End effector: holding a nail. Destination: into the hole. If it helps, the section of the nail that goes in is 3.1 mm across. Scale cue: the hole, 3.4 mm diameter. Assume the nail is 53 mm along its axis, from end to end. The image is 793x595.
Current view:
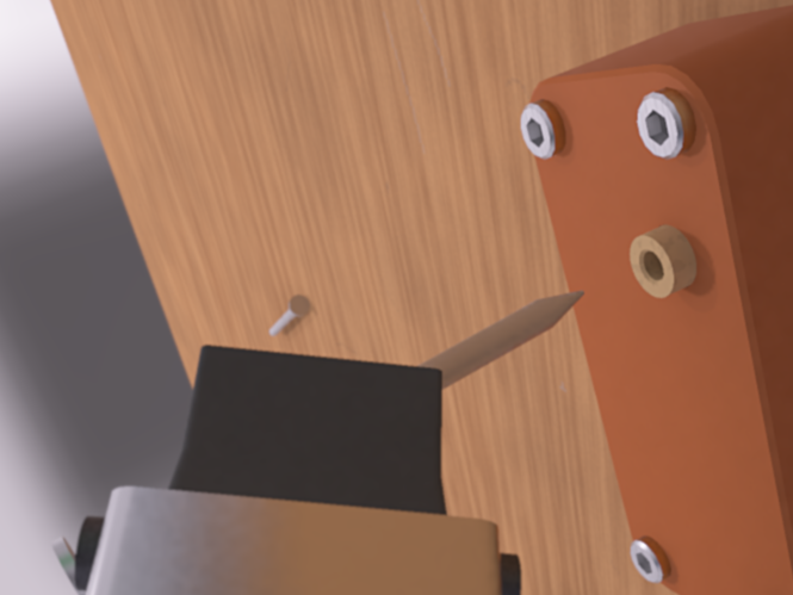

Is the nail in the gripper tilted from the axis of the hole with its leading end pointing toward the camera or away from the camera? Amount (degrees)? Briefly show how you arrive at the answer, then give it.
If it were straight, the nail would be seen about 61° from end-on
It's seen about 62° from end-on
Its tail end leans 62 - 61 = 1° away from the camera, so its leading end points toward the camera
So: Toward, 1°
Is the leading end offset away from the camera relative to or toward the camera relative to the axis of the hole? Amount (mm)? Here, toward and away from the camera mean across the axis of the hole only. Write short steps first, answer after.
Leading end at (583, 292), hole at (651, 267)
Gap along the axis ≈ 13.8 mm
Pushed straight in, it lands at (696, 239)
Its miss has a component of 52.4 px toward the camera
Scale that way ≈ 5.78 px/mm
Offset = 52.4 / 5.78 = 9.1 mm
So: Toward, 9.1 mm
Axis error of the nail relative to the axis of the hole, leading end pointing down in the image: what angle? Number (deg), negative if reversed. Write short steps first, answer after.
Leading end at (583, 292)
50 mm back along its center line: (102, 561)
If it were straight, that would be at (83, 526)
The difference has a component of 39.8 px down in the image
At about 12.25 px/mm, that's 39.8 / 12.25 = 3.2 mm
Its tail end leans asin(3.2 / 50) = 4° that way, so its leading end points up in the image
So: -4
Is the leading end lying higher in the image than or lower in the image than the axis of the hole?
Higher
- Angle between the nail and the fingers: 54°
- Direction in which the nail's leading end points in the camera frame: [0.84, -0.48, 0.26]
